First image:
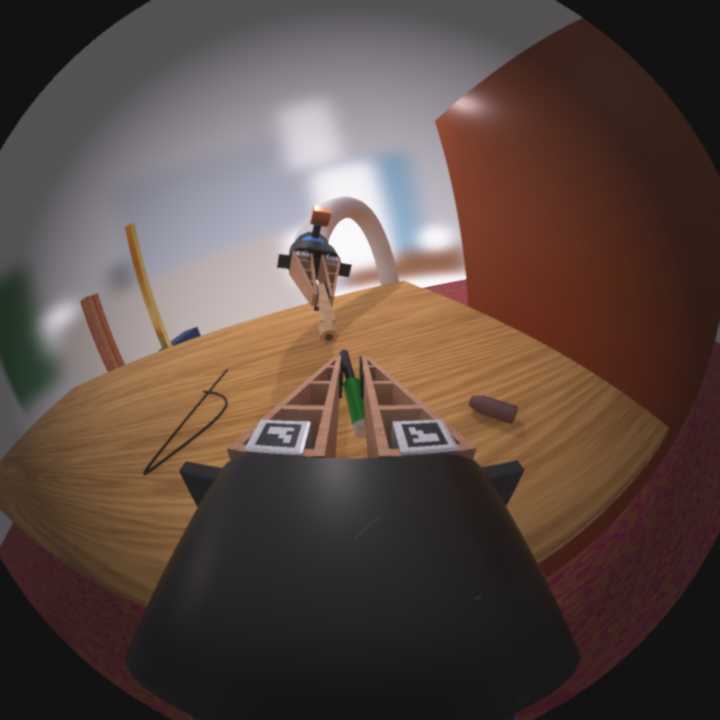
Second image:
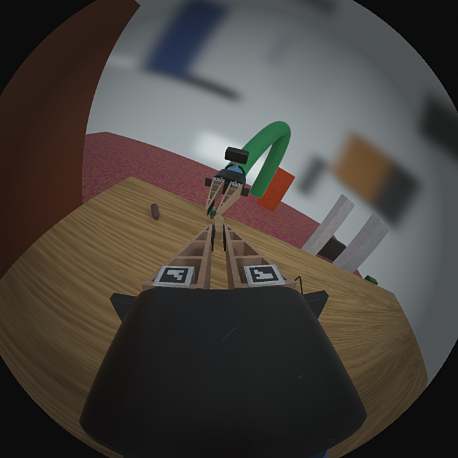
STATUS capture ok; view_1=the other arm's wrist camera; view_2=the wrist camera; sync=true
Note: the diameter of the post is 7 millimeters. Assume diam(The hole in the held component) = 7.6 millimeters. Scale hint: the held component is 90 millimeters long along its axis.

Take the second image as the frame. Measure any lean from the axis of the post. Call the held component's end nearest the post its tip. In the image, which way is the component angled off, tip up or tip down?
Tip down
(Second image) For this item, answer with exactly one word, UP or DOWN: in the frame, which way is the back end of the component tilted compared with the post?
UP
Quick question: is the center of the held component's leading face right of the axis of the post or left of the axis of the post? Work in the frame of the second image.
right
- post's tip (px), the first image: (343, 352)
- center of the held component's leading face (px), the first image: (329, 337)
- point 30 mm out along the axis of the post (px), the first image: (338, 331)
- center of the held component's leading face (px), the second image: (218, 219)
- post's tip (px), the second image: (212, 217)
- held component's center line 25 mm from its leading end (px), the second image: (218, 223)
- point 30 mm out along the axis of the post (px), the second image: (211, 221)
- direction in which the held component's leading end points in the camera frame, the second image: [-0.05, -0.21, 0.98]
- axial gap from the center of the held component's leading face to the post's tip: 19.0 mm
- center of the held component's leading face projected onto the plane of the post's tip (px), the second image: (218, 217)
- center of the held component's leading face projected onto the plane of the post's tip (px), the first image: (332, 351)
